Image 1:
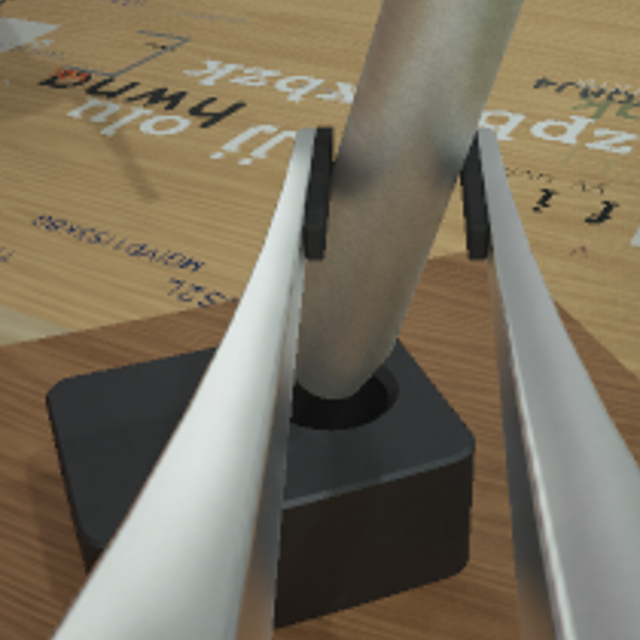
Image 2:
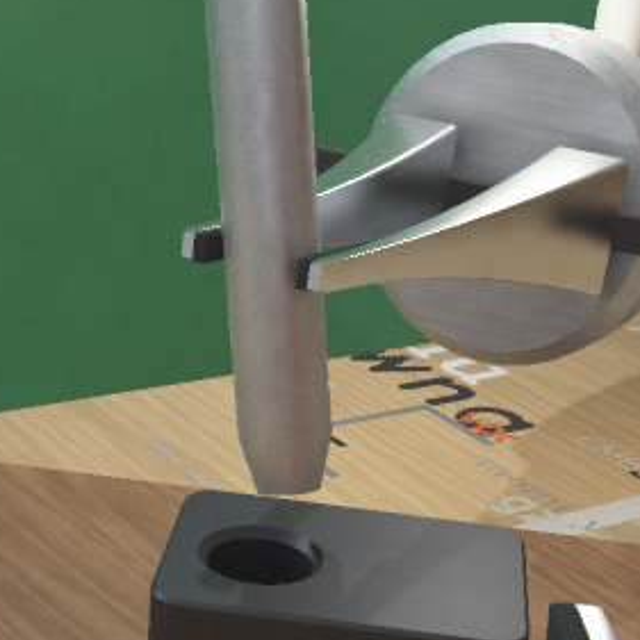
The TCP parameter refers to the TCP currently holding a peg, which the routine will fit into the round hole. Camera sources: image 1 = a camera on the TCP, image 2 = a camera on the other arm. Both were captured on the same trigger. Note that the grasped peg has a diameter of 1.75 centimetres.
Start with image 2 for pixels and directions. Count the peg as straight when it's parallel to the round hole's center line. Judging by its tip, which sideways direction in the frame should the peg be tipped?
Left

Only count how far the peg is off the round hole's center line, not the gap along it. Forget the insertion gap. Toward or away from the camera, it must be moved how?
Toward the camera

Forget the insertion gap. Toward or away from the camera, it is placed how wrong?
Too far away from the camera

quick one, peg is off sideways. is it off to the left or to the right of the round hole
to the right

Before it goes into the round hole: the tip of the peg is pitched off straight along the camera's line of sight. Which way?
Toward the lens

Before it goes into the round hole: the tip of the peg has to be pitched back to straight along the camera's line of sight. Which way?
Away from the lens

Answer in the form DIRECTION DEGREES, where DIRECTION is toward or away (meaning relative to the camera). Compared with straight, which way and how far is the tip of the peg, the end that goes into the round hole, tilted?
toward 16
